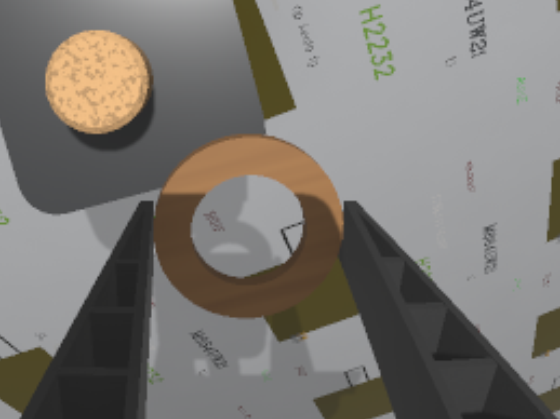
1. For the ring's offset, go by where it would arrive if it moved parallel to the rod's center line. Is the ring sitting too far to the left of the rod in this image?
No
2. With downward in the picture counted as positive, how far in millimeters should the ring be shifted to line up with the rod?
-28.7 mm
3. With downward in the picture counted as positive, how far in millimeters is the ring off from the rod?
+28.7 mm
